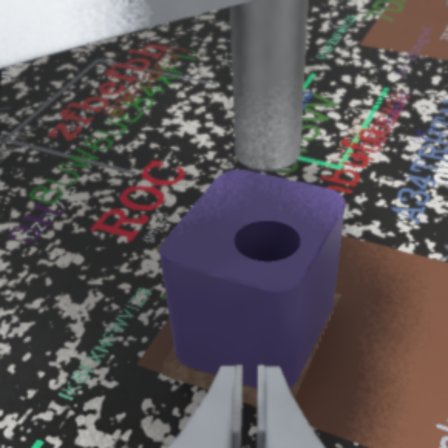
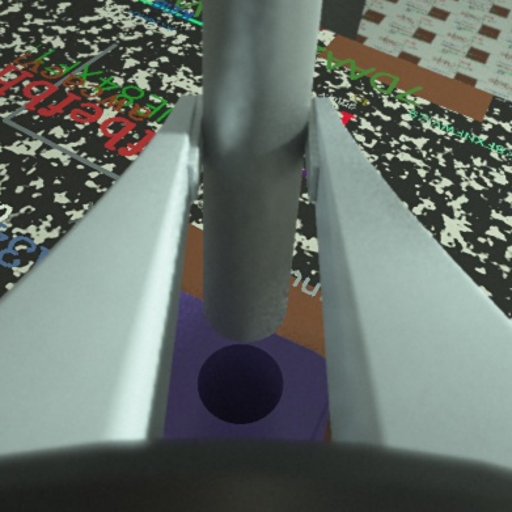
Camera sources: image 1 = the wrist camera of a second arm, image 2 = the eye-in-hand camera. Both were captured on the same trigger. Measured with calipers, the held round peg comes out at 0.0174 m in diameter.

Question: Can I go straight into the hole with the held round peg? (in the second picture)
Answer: Yes. It's lined up and straight, so guide it straight in.
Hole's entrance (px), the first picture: (267, 240)
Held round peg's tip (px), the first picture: (267, 156)
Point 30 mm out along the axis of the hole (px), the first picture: (268, 147)
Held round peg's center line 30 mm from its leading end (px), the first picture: (268, 36)
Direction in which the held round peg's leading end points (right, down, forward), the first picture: [0.00, 0.66, 0.75]
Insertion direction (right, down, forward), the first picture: [0.00, 0.66, 0.75]
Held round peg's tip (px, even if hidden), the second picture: (244, 309)
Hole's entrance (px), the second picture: (240, 382)
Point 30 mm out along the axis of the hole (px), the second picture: (245, 301)
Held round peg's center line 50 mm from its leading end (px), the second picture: (255, 120)
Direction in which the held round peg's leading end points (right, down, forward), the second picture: [-0.06, 0.81, 0.58]
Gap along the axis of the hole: 27 mm
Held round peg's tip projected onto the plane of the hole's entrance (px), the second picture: (240, 382)
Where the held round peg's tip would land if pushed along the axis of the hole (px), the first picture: (267, 240)
